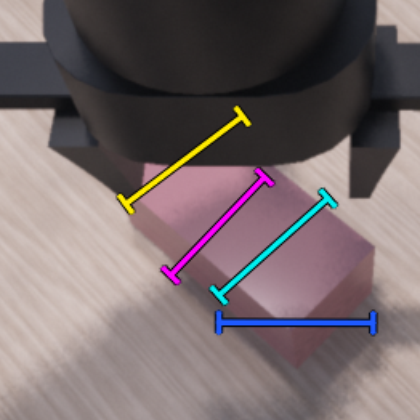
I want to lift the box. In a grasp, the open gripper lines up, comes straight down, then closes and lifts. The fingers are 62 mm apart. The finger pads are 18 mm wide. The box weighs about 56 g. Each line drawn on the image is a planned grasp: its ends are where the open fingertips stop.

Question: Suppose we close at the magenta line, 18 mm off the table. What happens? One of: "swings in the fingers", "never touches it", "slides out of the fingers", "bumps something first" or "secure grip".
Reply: secure grip
